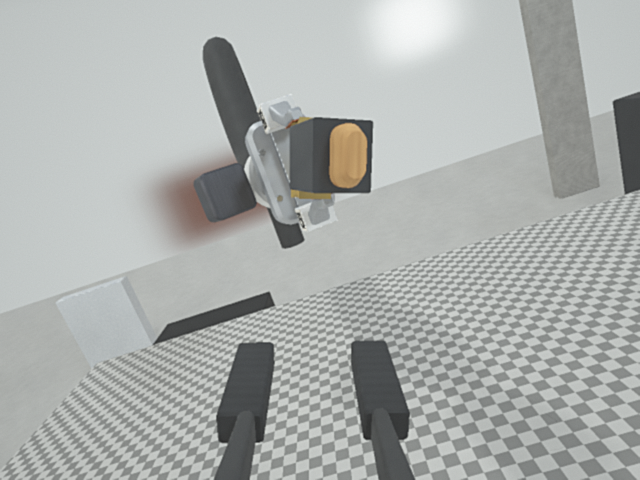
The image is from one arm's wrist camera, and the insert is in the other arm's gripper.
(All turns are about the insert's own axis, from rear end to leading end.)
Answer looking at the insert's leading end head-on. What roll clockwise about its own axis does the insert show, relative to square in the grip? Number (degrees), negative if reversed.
20
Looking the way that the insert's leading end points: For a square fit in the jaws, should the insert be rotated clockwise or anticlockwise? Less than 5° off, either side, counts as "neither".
clockwise
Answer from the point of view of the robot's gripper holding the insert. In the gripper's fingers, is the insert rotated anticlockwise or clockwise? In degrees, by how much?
20° anticlockwise
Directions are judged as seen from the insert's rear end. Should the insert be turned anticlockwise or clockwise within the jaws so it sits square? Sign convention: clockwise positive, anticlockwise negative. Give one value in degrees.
20
